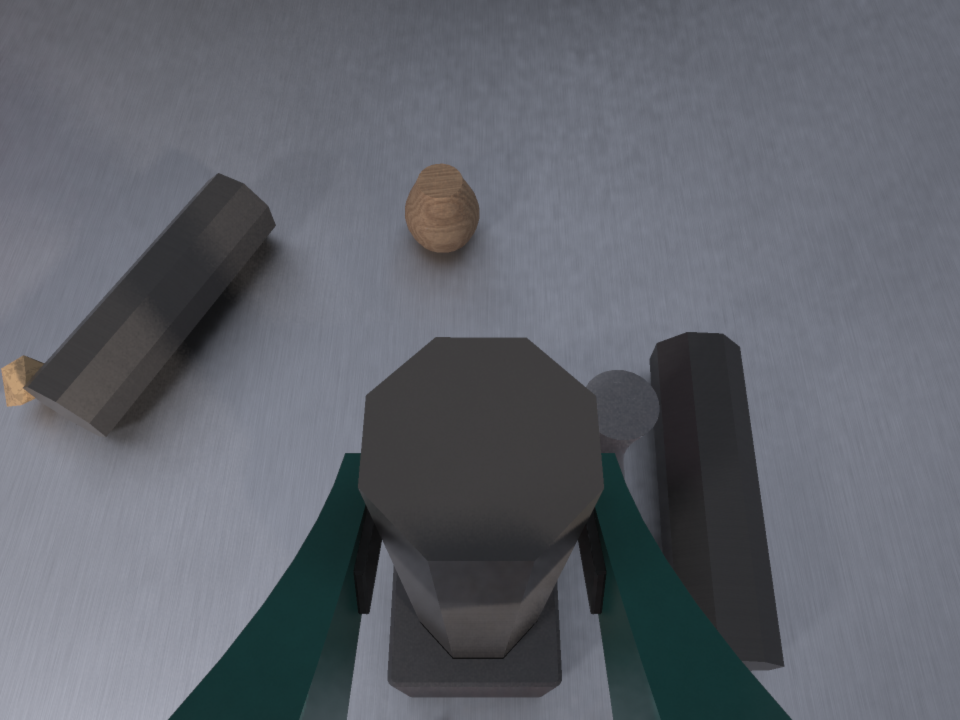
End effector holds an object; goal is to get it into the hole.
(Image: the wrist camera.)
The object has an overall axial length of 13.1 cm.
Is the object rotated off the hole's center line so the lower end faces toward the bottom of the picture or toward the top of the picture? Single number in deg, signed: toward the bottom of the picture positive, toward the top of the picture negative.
0
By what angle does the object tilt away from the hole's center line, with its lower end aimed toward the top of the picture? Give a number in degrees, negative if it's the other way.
0
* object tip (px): (478,595)
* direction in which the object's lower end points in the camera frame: [-0.01, 0.48, 0.88]
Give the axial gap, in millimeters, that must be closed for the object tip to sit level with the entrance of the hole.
Unclear from nearly end-on: about 0 to 21 mm. A side view would settle it.
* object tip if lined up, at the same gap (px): (478,593)
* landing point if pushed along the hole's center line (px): (478,597)
